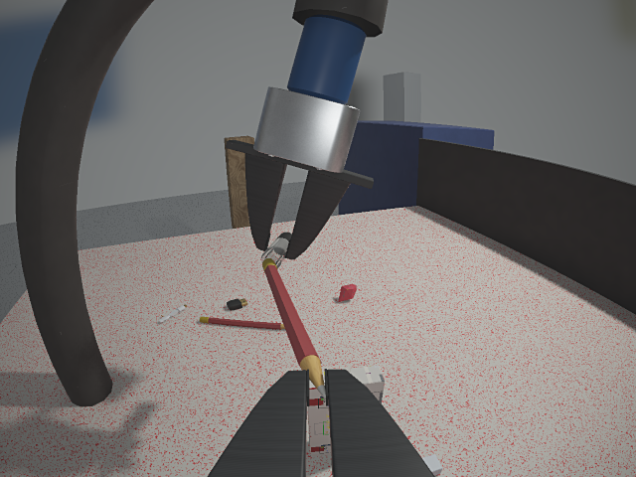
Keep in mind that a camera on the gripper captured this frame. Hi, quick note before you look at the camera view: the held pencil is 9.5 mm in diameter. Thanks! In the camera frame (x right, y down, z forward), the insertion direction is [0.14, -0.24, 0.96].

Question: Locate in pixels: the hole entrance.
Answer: [271, 260]

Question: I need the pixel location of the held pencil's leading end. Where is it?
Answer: [268, 264]

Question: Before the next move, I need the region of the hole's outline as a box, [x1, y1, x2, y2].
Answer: [264, 253, 277, 266]

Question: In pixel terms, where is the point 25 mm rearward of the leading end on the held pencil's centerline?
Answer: [273, 275]

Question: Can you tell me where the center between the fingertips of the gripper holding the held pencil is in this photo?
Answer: [316, 373]

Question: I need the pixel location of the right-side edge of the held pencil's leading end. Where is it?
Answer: [273, 263]

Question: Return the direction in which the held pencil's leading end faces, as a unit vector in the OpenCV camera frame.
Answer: [-0.24, -0.23, 0.94]

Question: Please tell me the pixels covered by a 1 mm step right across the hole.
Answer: 1.3

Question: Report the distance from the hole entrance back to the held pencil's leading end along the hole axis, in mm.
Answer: 8.2

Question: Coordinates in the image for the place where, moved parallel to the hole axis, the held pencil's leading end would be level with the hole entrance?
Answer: [271, 260]

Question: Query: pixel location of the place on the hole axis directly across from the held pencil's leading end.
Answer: [268, 263]

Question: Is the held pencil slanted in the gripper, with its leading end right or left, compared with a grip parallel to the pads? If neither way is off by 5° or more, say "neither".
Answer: Left

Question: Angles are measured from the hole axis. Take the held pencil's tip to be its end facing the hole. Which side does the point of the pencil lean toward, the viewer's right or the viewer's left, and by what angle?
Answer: The viewer's left, 22°
